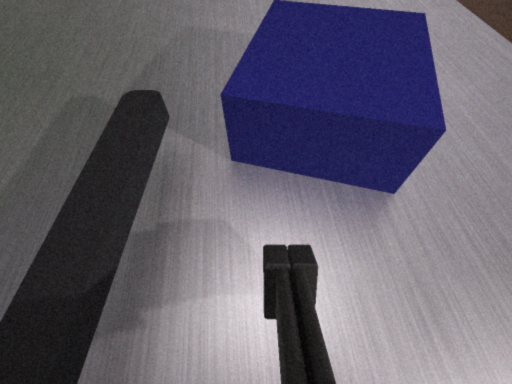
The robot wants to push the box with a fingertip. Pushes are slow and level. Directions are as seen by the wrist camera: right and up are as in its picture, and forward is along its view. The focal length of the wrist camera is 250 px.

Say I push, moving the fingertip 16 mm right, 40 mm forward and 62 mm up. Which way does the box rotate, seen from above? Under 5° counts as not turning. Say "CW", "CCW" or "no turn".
no turn

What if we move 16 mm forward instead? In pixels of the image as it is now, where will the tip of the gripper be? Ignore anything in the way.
(282, 259)

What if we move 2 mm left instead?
(280, 270)
